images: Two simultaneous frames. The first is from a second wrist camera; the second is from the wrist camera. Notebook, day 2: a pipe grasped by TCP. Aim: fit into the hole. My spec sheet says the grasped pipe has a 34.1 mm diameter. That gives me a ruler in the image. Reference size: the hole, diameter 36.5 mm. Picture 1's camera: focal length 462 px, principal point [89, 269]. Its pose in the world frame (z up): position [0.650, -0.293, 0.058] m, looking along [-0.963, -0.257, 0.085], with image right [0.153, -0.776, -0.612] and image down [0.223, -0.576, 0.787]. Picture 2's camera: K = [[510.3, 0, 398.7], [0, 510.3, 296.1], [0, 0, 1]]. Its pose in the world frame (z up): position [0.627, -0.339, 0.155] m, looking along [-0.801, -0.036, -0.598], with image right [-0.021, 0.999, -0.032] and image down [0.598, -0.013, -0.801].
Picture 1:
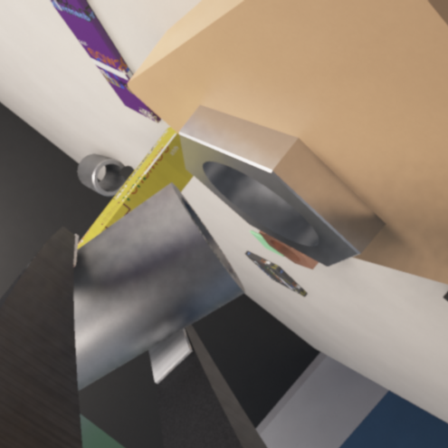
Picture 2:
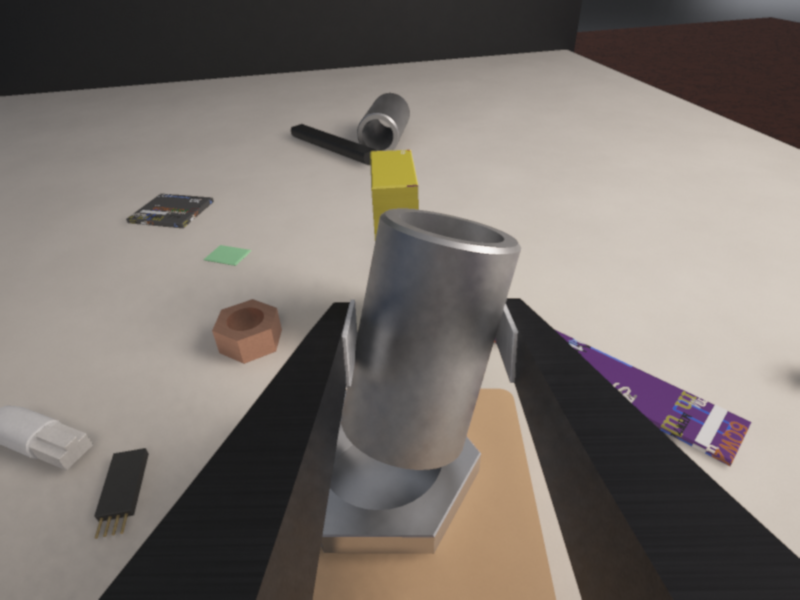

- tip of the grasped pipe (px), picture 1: [208, 236]
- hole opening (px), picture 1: [257, 204]
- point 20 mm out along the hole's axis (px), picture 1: [210, 263]
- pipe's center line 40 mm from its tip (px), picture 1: [87, 314]
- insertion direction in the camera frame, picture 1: [0.61, -0.79, -0.08]
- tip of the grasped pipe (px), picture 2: [402, 427]
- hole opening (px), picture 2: [381, 452]
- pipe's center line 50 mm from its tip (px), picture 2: [444, 254]
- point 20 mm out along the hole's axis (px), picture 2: [378, 407]
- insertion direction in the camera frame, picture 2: [0.03, 0.80, 0.60]
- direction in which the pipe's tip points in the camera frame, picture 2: [-0.20, 0.92, 0.33]
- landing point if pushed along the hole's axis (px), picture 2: [404, 461]
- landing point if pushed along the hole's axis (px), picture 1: [245, 189]

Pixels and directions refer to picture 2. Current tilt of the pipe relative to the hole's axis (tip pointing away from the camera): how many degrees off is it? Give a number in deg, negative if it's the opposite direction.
-16

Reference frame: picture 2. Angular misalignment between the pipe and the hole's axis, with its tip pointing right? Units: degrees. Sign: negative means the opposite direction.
-14

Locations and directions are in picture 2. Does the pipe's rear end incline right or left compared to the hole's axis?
right

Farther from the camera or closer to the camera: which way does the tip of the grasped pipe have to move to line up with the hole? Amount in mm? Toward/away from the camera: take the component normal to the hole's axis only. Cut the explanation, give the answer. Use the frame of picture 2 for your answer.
farther, 3.6 mm

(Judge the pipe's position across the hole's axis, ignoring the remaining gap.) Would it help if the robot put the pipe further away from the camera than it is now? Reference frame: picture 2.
Yes

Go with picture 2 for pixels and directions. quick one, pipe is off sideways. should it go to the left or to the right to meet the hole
to the left

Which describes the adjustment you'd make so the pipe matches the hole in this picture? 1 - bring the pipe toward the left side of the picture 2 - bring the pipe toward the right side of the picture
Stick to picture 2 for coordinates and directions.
1

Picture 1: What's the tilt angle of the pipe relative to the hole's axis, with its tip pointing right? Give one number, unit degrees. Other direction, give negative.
19

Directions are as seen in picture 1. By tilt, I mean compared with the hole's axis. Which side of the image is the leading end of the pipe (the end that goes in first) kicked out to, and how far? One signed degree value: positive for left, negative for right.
-19°
